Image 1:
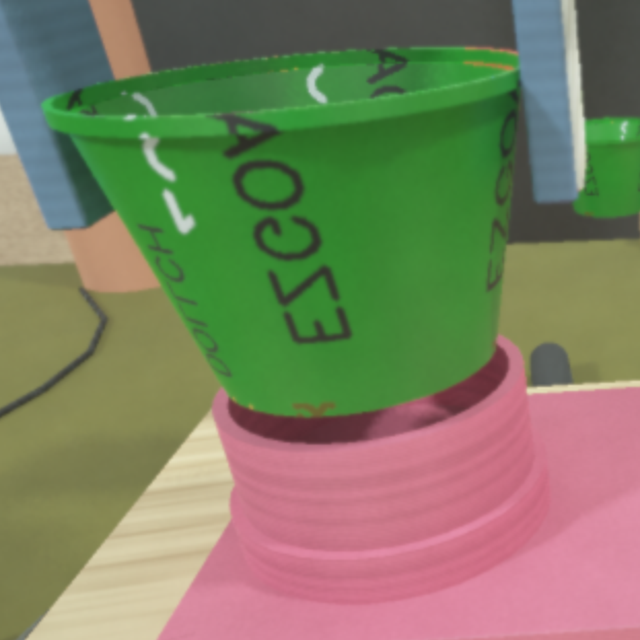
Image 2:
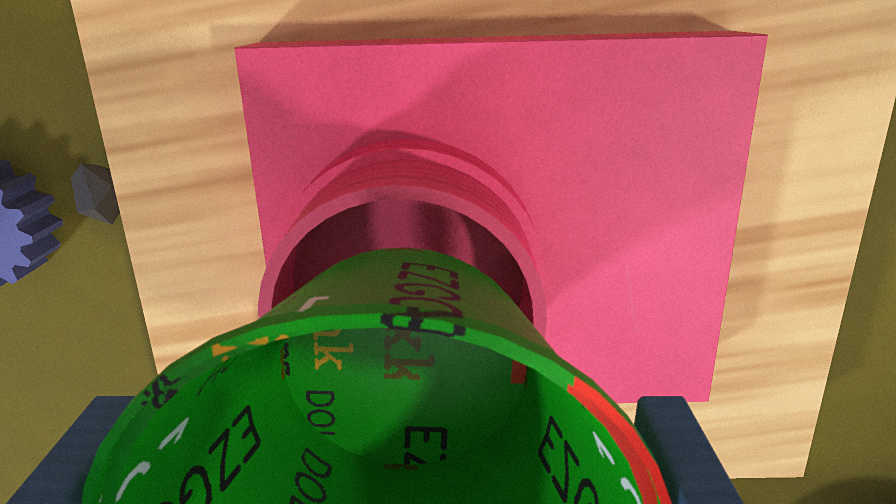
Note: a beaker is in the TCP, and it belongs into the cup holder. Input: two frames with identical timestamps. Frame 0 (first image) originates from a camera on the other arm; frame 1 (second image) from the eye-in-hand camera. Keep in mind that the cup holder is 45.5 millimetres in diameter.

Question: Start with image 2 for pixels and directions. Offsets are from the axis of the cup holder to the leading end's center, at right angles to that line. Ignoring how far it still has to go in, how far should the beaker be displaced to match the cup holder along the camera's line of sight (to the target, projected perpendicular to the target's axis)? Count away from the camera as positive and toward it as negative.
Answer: -4.2 mm
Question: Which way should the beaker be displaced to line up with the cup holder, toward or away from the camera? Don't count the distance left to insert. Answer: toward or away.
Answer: toward
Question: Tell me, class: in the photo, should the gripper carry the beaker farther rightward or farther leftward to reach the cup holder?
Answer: It should carry it farther leftward.
